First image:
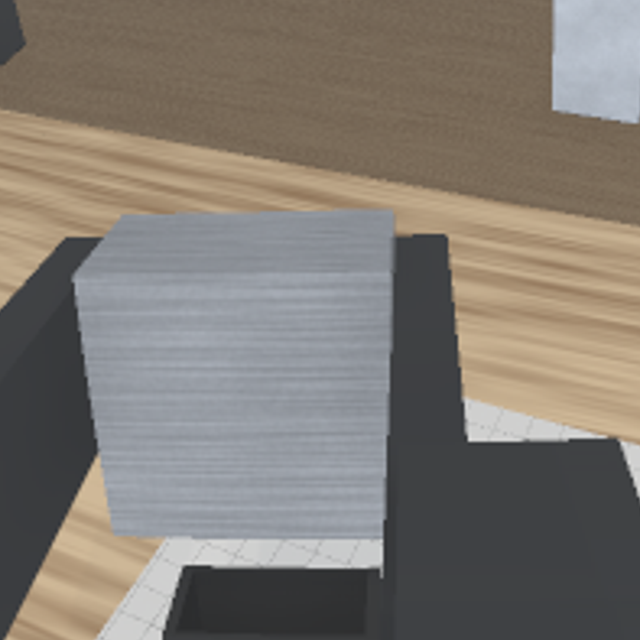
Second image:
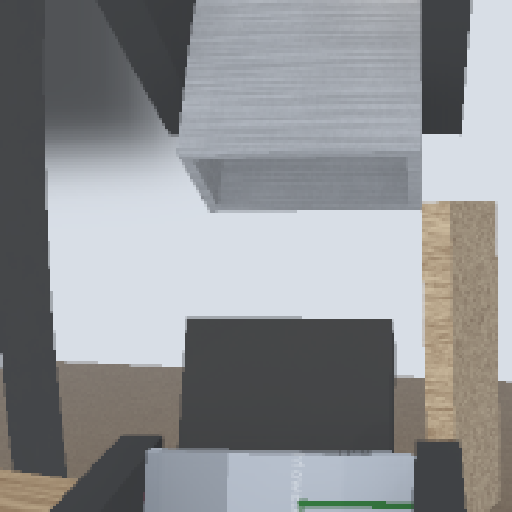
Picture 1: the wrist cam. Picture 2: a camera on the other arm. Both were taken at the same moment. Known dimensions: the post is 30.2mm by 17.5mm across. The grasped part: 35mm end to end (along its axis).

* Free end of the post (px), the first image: (274, 601)
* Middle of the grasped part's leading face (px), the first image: (265, 492)
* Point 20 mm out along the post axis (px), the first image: (263, 486)
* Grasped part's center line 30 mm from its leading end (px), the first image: (245, 279)
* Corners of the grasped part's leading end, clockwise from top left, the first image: (151, 448), (402, 448), (400, 539), (113, 537)
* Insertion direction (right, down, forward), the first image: [0.01, 0.97, 0.25]
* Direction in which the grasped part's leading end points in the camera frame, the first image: [0.02, 0.97, 0.25]
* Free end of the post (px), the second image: (295, 333)
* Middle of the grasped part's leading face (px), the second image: (305, 183)
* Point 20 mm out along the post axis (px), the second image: (302, 211)
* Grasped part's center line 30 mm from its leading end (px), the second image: (316, 21)
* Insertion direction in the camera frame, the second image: [-0.01, 0.98, -0.20]
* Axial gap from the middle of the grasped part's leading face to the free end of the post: 22.5 mm
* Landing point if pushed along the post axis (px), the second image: (298, 324)
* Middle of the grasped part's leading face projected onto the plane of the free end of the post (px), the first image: (278, 625)
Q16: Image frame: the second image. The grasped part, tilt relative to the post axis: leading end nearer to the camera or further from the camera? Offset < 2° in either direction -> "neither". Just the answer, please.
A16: neither
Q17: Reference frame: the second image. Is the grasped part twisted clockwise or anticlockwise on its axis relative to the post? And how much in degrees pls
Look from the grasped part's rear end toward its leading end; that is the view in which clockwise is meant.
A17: 0.0°
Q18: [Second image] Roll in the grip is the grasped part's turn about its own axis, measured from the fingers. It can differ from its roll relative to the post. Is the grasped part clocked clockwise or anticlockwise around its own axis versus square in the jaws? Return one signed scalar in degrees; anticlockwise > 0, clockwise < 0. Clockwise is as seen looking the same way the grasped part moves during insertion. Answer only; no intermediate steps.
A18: 0.0
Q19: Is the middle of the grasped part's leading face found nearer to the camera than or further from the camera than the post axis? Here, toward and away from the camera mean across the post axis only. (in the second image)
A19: Nearer
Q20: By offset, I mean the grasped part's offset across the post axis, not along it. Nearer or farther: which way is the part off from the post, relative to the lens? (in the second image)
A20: Nearer
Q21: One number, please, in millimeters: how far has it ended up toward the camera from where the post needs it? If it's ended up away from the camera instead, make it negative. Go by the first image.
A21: +5.6 mm
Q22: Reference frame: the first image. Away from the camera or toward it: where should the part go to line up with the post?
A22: Away from it
